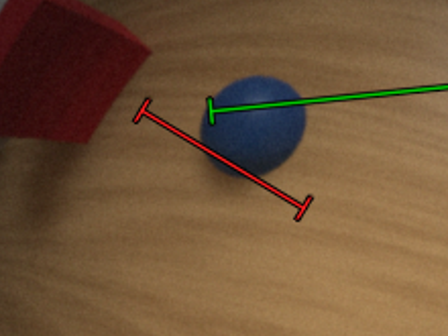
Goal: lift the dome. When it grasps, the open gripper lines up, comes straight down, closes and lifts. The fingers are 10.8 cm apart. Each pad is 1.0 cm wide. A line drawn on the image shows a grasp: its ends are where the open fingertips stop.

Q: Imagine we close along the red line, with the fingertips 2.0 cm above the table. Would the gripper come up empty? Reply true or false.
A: true
